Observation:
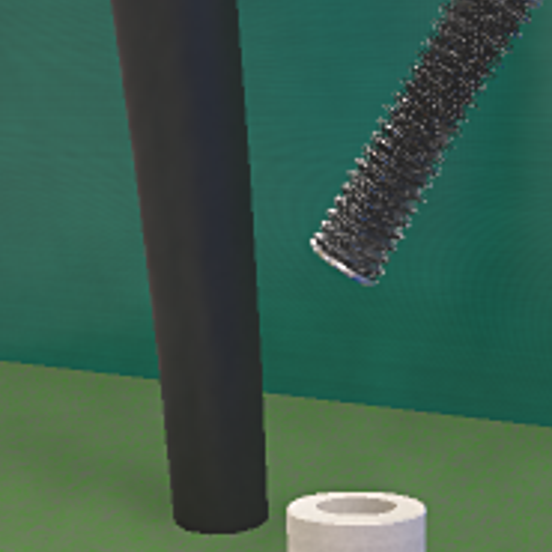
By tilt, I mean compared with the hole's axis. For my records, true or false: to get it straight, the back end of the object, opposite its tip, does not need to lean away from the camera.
False
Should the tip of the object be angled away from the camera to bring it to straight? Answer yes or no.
no
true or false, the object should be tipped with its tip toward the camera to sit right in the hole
true
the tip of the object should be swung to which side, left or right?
right
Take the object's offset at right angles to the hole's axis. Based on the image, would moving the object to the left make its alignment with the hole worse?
Yes
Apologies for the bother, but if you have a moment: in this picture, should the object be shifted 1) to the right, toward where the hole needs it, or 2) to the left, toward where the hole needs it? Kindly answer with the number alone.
1
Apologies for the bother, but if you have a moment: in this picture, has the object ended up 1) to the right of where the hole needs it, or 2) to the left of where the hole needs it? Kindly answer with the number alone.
2
